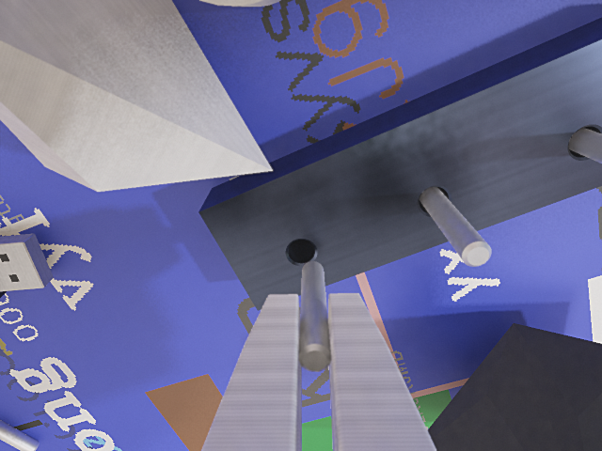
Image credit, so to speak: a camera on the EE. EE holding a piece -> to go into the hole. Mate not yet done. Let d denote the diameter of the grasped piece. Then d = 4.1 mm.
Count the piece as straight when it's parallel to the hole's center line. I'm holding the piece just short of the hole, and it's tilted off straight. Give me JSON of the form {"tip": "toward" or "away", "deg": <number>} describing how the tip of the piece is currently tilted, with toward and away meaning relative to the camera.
{"tip": "away", "deg": 9}
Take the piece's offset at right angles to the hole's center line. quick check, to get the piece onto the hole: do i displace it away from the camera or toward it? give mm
toward the camera, 1.5 mm
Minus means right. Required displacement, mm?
2.1 mm
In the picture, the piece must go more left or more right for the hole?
More left
